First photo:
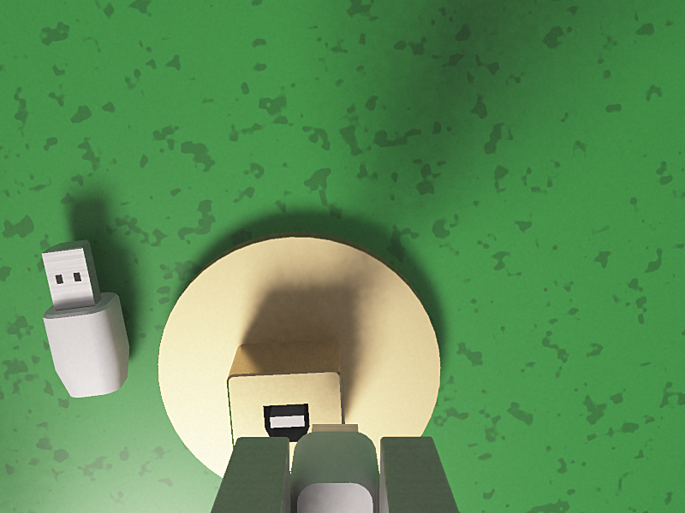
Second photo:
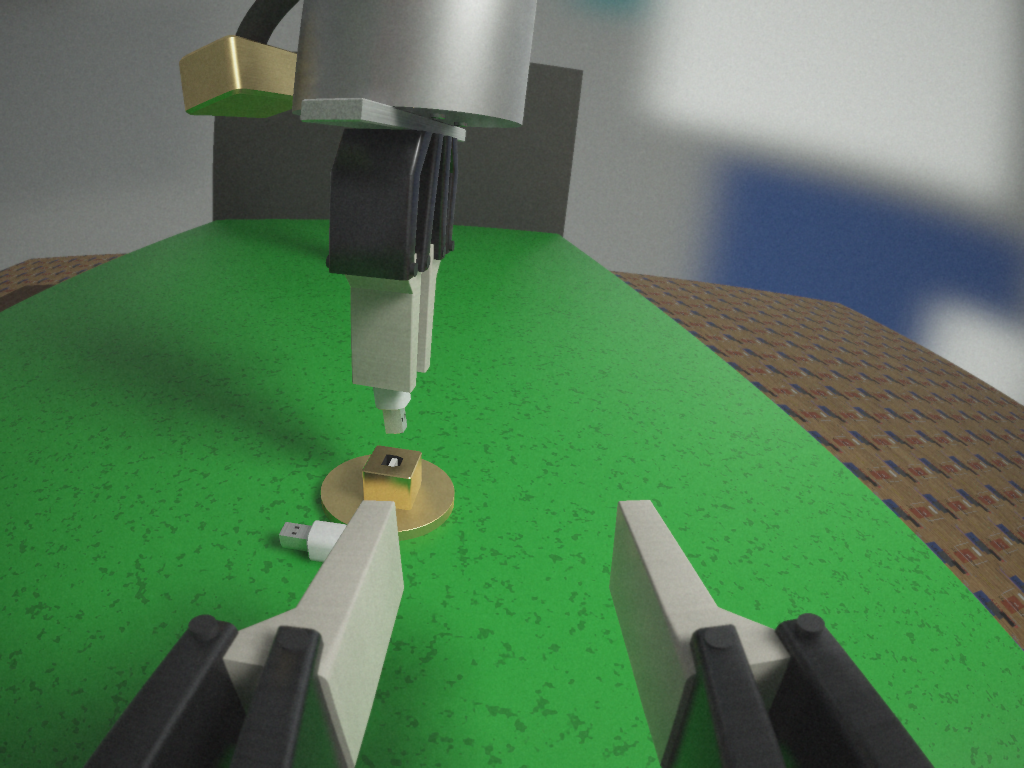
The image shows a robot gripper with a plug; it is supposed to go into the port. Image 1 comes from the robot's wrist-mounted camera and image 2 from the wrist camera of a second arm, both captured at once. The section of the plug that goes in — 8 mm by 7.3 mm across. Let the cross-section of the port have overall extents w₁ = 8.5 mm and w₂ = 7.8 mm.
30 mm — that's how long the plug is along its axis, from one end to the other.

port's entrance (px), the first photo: (287, 423)
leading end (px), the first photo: (335, 443)
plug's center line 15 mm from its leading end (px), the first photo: (335, 476)
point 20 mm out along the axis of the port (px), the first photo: (279, 479)
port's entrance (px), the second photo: (392, 460)
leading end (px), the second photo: (397, 429)
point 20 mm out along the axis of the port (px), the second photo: (392, 418)
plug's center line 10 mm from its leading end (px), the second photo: (394, 408)
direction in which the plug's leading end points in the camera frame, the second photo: [0.03, 0.92, 0.39]
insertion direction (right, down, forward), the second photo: [-0.10, 0.91, 0.40]
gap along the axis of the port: 9.8 mm
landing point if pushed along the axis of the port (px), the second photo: (397, 449)
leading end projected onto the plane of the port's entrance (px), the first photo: (335, 418)
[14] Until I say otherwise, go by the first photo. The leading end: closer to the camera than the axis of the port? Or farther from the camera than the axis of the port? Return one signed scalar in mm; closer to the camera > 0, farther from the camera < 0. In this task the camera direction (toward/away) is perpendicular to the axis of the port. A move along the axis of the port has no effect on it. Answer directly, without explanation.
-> 1.6
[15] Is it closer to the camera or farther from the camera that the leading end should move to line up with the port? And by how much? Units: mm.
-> 1.6 mm farther
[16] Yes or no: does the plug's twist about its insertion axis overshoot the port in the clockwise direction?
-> Yes
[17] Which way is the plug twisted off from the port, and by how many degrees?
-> Clockwise, 2.9°
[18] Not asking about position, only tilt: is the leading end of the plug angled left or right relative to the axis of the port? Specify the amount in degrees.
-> 0.6° right
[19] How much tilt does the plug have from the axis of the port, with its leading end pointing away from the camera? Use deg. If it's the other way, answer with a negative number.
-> 7.9
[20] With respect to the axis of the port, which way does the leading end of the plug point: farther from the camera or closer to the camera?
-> farther
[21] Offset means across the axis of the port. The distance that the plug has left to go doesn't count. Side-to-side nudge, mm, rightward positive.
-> -9.0 mm
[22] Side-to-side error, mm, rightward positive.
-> 9.0 mm
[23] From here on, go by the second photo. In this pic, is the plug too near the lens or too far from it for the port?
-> Too far
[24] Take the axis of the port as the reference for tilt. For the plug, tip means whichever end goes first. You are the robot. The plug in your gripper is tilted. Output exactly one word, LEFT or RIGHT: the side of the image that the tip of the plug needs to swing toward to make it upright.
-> LEFT
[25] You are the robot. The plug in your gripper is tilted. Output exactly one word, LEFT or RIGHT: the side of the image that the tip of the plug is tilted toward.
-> RIGHT
